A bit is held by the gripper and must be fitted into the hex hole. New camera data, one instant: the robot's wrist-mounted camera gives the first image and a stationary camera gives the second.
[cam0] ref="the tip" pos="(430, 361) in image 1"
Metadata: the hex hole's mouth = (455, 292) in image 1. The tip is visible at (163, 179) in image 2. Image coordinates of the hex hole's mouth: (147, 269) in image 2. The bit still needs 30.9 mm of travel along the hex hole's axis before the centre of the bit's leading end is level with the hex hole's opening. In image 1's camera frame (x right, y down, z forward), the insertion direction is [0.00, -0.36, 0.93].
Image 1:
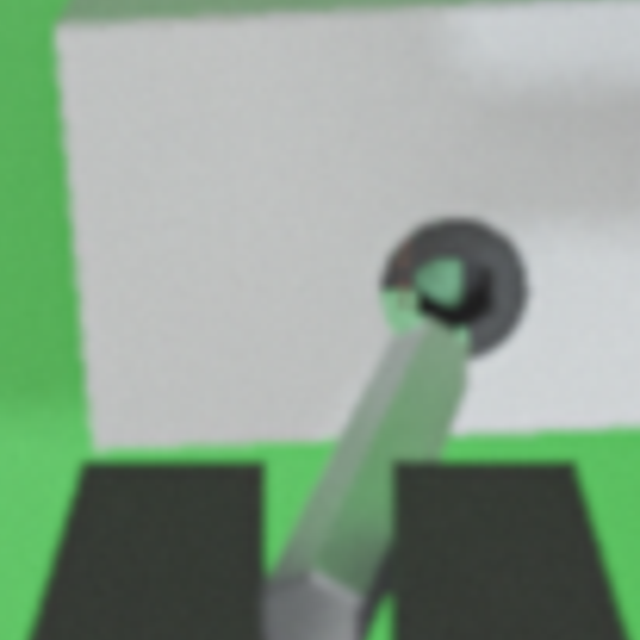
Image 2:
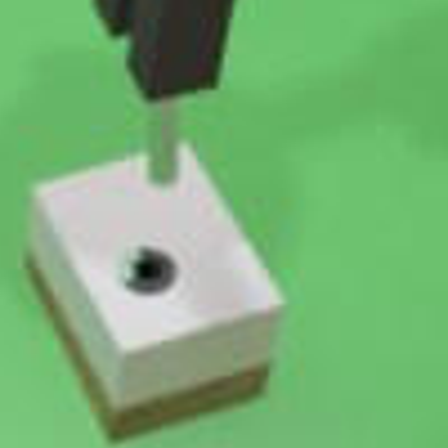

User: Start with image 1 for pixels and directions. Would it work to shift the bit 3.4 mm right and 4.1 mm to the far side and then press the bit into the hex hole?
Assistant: Not yet. Swing the bit's tail end 11° right, pivoting on its tip. Turn it 3° counterclockwise, as seen from its tail end. Then make that move, and guide it straight in.
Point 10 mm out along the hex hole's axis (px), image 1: (460, 323)
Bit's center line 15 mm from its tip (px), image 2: (163, 132)
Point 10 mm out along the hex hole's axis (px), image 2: (150, 246)
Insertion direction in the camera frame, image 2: [0.06, 0.62, 0.78]
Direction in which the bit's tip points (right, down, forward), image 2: [0.13, 0.76, 0.64]
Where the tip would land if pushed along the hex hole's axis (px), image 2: (153, 255)
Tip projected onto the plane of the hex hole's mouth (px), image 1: (417, 261)
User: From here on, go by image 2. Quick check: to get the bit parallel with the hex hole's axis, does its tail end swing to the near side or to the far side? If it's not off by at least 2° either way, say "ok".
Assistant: Near side
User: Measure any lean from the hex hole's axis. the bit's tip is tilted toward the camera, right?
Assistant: yes
